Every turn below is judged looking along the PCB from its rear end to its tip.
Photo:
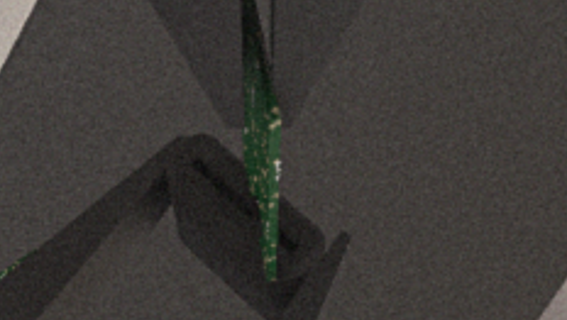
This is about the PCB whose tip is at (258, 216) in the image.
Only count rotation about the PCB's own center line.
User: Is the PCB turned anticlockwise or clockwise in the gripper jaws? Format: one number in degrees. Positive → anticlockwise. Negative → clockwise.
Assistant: 10
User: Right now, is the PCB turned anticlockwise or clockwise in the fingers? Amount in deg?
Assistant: Anticlockwise, 10°
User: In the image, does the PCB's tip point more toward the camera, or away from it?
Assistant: Away
